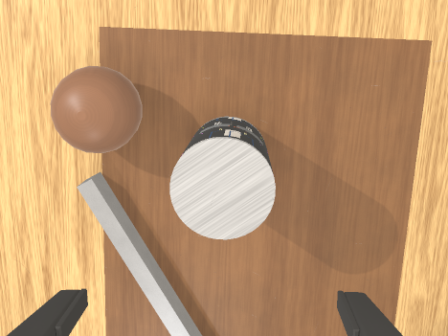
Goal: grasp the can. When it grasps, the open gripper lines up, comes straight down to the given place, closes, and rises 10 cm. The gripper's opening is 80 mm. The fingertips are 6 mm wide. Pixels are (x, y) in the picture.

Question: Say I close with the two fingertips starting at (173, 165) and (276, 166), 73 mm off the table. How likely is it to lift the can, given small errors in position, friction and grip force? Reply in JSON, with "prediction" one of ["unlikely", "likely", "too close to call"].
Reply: {"prediction": "likely"}
